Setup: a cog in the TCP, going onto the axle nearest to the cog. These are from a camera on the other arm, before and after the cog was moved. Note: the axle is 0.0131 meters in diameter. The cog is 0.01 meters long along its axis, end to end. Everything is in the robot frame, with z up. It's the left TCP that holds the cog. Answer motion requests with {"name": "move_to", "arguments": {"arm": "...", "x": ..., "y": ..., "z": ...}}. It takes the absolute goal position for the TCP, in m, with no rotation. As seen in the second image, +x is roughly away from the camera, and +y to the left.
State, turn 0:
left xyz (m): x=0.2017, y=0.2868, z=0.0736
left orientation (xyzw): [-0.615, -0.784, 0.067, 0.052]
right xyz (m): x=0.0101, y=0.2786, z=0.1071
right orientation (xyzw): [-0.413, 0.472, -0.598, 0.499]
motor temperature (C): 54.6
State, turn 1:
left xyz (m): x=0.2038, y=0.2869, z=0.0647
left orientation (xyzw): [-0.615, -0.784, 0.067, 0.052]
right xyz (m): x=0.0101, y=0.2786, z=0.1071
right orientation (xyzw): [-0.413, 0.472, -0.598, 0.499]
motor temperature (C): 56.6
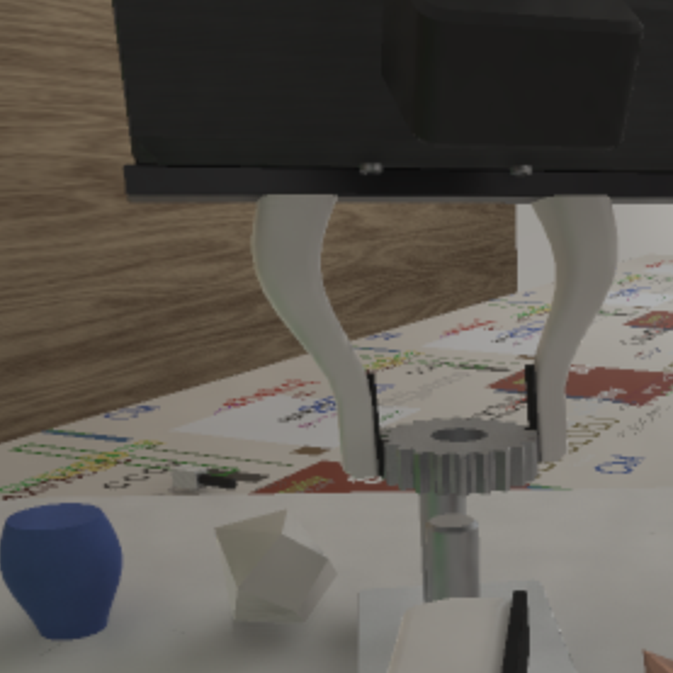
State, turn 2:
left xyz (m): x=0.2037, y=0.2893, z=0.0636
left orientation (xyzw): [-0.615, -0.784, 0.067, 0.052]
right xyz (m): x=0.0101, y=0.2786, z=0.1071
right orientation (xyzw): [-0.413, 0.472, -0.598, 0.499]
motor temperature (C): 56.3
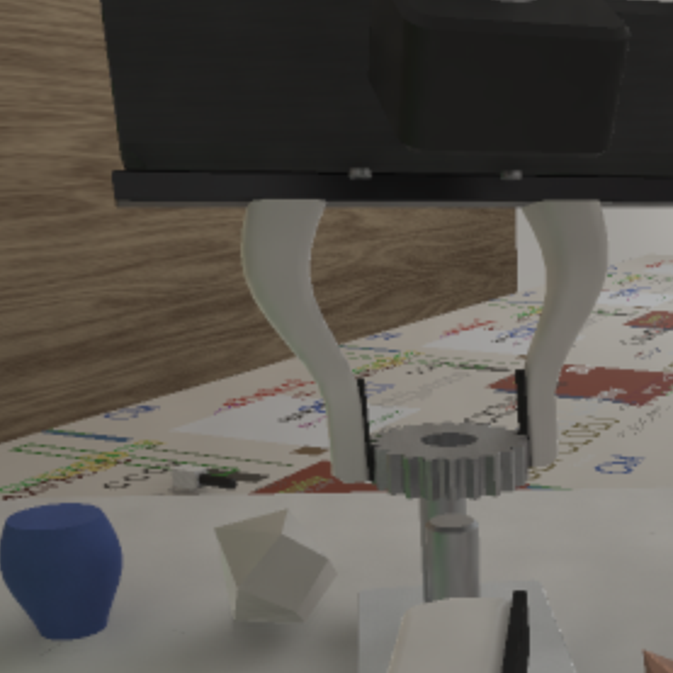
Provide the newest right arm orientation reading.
[-0.413, 0.472, -0.598, 0.499]

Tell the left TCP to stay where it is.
{"name": "move_to", "arguments": {"arm": "left", "x": 0.2037, "y": 0.2893, "z": 0.0636}}
